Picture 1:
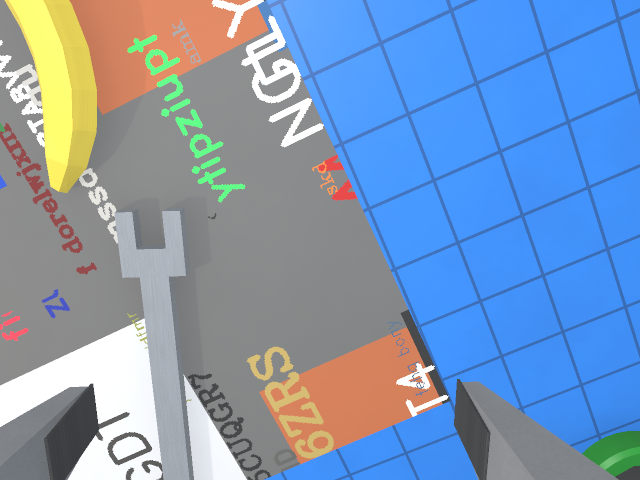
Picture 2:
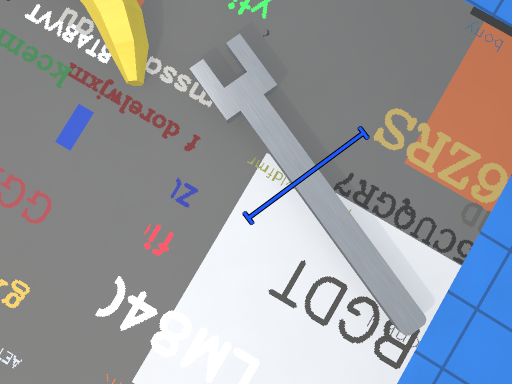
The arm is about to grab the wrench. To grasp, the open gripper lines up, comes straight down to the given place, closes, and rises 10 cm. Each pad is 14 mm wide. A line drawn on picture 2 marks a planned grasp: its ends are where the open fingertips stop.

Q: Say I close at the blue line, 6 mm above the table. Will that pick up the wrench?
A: Yes.
